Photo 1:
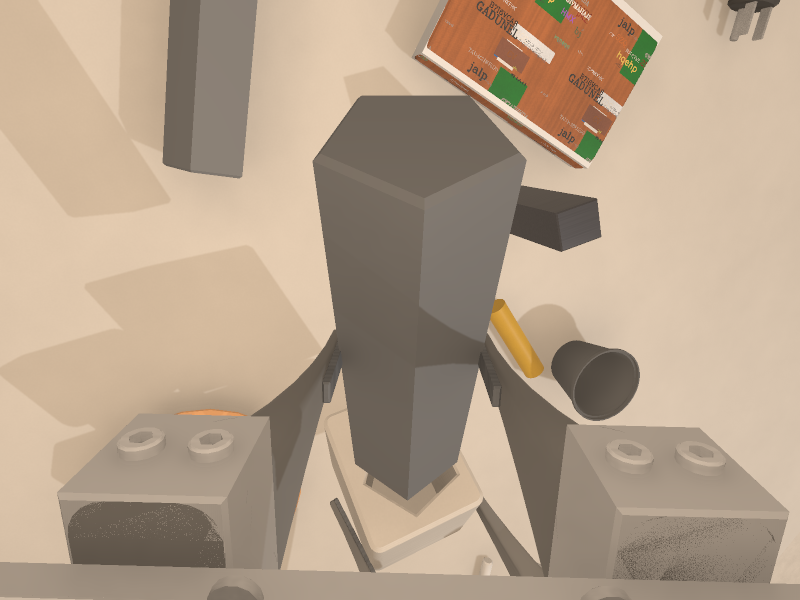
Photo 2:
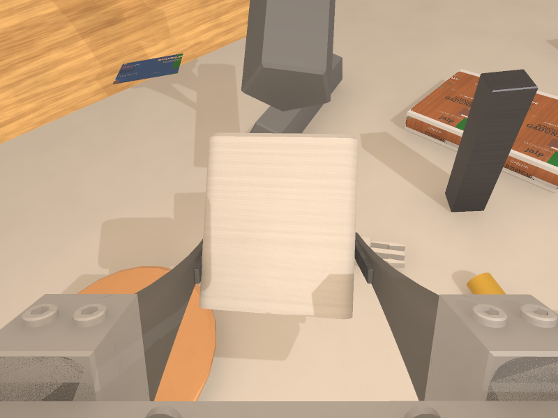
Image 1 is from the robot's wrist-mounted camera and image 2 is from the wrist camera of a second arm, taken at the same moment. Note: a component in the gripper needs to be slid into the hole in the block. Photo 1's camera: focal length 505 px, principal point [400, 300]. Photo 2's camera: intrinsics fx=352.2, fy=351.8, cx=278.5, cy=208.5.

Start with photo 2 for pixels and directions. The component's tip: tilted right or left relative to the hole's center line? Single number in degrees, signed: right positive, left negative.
-1

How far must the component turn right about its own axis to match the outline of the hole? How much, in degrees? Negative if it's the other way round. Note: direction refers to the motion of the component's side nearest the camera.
5

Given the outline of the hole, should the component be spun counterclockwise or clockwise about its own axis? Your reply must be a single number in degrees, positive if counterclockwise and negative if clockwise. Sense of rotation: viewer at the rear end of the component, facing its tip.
5

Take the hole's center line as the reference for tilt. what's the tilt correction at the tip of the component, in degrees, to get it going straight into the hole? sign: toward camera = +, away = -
-7°

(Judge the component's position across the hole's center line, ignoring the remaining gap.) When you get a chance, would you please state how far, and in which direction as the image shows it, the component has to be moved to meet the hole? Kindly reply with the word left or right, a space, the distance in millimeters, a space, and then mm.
right 3.6 mm

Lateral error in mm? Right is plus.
-3.6 mm
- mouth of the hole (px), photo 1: [409, 463]
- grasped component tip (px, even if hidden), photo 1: [405, 448]
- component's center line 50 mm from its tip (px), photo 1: [408, 376]
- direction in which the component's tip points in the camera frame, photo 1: [-0.01, 0.66, 0.76]
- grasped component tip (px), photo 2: [288, 91]
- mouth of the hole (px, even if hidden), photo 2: [294, 150]
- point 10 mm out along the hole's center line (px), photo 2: [295, 125]
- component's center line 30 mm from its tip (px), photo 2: [292, 24]
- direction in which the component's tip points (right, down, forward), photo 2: [-0.07, 0.98, -0.18]
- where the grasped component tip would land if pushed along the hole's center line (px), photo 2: [285, 150]
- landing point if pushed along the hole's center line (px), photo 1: [402, 466]

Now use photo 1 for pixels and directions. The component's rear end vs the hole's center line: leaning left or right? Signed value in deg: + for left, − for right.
4

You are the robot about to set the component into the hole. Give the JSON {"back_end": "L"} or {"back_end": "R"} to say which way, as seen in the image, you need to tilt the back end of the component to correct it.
{"back_end": "R"}
